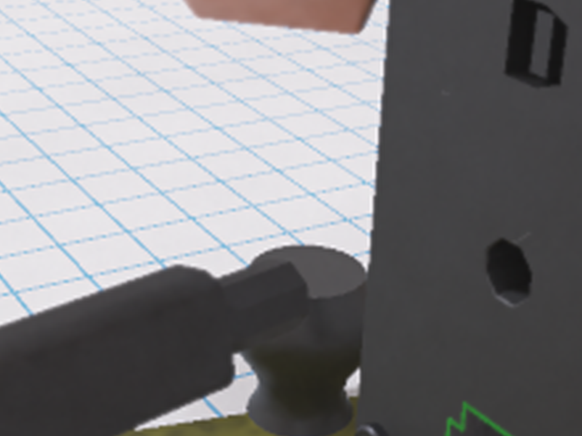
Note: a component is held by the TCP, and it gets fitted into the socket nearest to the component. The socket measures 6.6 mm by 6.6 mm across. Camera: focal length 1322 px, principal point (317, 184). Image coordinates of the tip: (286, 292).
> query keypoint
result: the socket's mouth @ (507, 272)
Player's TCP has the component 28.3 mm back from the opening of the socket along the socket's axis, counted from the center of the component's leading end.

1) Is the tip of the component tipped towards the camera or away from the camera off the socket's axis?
Away
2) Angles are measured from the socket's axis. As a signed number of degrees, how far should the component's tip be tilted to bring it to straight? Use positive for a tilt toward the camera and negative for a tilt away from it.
+7.3°
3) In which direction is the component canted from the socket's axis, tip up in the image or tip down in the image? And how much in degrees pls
Up, 4.6°
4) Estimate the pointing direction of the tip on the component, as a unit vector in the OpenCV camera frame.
[0.72, -0.24, 0.65]
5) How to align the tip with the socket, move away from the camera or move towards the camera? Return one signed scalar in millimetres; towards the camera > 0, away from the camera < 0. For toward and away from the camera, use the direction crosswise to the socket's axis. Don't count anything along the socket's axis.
-3.1
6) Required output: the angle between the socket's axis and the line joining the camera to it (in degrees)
49.9°
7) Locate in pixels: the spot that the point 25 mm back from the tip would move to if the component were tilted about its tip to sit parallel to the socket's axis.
(30, 364)
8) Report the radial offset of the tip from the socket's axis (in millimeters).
5.3 mm
